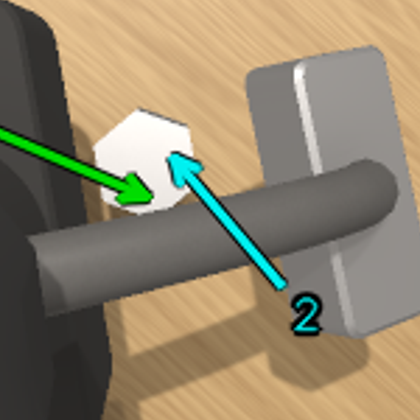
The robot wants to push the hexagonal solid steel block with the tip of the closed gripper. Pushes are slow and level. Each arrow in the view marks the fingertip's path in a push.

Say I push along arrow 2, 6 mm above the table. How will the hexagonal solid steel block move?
It slides, and turns counterclockwise by about 35° (seen from above).
